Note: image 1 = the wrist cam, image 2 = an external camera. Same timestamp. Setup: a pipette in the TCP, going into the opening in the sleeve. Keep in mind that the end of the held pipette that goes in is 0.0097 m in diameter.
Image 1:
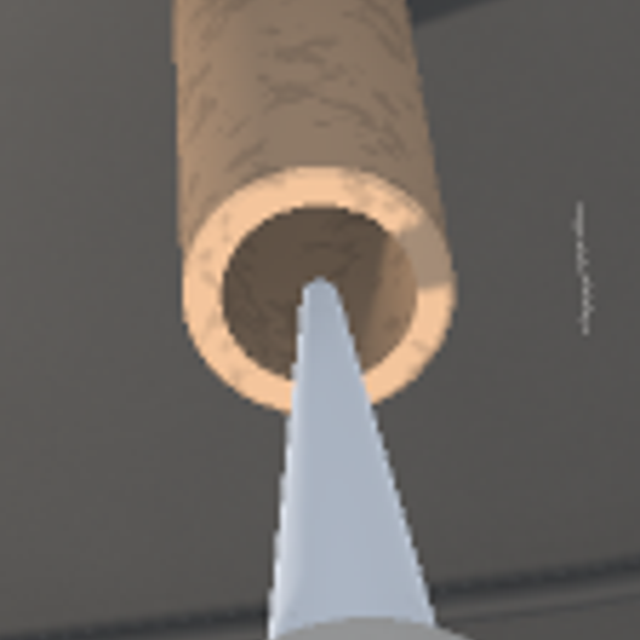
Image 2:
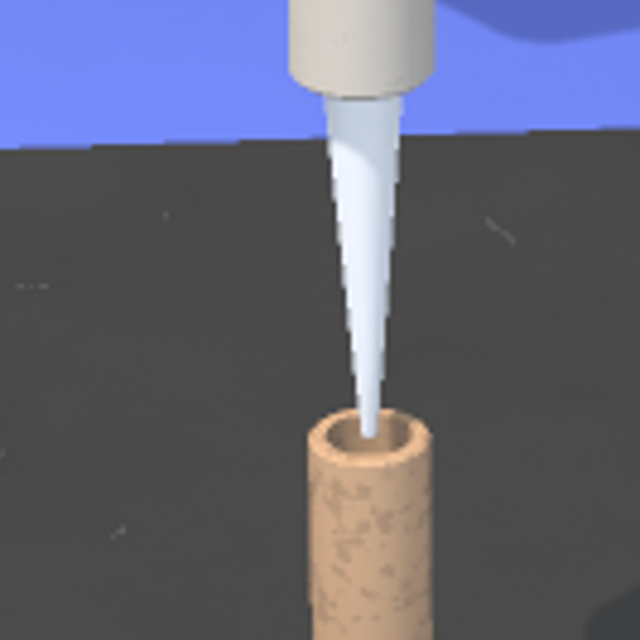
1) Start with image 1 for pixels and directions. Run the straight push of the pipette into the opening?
Yes. It's lined up and straight, so guide it straight in.

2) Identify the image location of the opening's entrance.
(318, 295)

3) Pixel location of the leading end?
(320, 296)

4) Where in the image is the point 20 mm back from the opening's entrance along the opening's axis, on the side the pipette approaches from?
(337, 473)

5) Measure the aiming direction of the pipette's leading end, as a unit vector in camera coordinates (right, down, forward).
[0.03, -0.31, 0.95]

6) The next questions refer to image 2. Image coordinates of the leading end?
(369, 433)

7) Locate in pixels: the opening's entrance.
(369, 434)

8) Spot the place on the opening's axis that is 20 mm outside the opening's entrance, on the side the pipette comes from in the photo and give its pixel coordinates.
(366, 285)

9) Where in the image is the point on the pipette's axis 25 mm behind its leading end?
(365, 246)

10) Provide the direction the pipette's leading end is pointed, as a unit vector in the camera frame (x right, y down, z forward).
[0.01, 0.95, 0.31]

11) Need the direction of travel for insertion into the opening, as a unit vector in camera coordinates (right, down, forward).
[0.00, 0.95, 0.31]

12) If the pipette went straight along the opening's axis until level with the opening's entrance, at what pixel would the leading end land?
(369, 434)

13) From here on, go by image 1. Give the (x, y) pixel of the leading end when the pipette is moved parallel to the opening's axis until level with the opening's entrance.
(320, 295)
